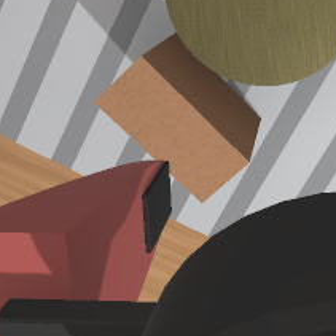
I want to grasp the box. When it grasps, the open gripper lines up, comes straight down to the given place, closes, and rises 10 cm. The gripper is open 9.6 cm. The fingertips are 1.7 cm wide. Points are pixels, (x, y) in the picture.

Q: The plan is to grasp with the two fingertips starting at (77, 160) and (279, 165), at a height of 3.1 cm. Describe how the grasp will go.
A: It's held firmly, and lifts cleanly.
